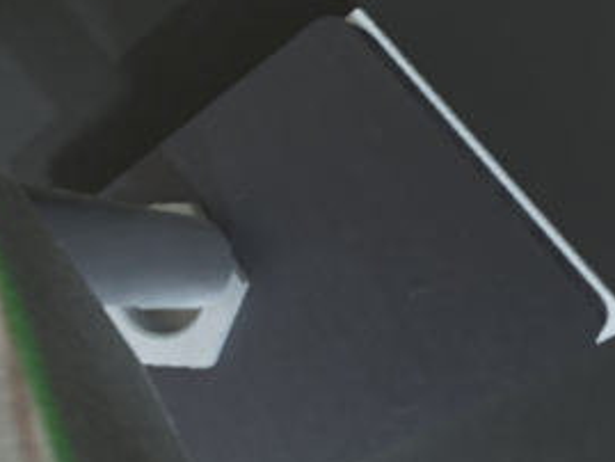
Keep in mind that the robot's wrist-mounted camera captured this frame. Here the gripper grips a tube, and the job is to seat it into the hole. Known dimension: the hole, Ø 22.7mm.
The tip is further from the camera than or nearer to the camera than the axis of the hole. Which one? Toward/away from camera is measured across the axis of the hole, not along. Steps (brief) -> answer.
Tip at (188, 261), hole at (154, 284)
Gap along the axis ≈ 3.8 mm
Pushed straight in, it lands at (196, 259)
Its miss has a component of 46.6 px nearer to the camera
Scale that way ≈ 4.05 px/mm
Offset = 46.6 / 4.05 = 11.5 mm
Final answer: nearer
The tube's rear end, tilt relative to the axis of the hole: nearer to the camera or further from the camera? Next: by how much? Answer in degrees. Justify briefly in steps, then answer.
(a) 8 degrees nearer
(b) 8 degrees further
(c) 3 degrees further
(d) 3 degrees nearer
Tip at (188, 261)
30 mm back along its center line: (122, 254)
If it were straight, that would be at (119, 274)
The difference has a component of 7.2 px nearer to the camera
At about 4.55 px/mm, that's 7.2 / 4.55 = 1.6 mm
Its rear end leans asin(1.6 / 30) = 3° that way, so its tip points further from the camera
Final answer: d
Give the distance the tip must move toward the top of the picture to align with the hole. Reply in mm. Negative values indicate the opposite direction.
-3.4
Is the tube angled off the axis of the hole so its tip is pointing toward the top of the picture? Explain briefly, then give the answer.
Tip at (188, 261)
30 mm back along its center line: (122, 254)
If it were straight, that would be at (119, 274)
The difference has a component of 19.0 px toward the top of the picture
At about 5.36 px/mm, that's 19.0 / 5.36 = 3.5 mm
Its rear end leans asin(3.5 / 30) = 7° that way, so its tip points toward the bottom of the picture
Final answer: no
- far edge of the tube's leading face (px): (148, 269)
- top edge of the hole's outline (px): (142, 234)
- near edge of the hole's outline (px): (199, 275)
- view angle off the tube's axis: 24 degrees
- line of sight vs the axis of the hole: 28 degrees
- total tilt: 7 degrees
